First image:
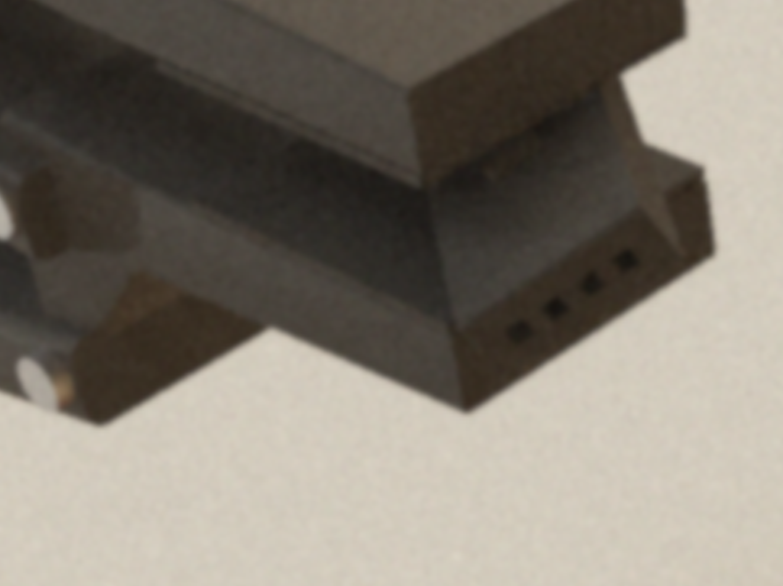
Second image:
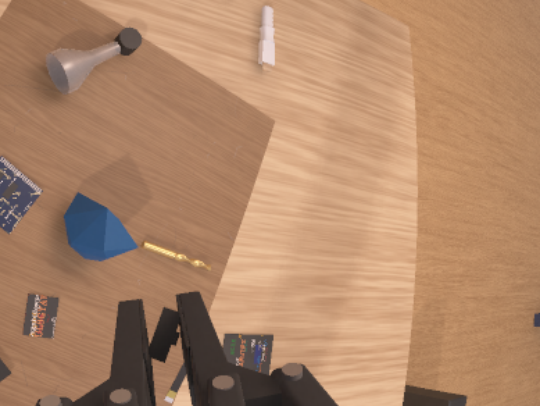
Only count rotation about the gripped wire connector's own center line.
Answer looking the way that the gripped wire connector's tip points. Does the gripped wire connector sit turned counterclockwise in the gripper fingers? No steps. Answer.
No
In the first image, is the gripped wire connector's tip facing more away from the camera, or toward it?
Toward
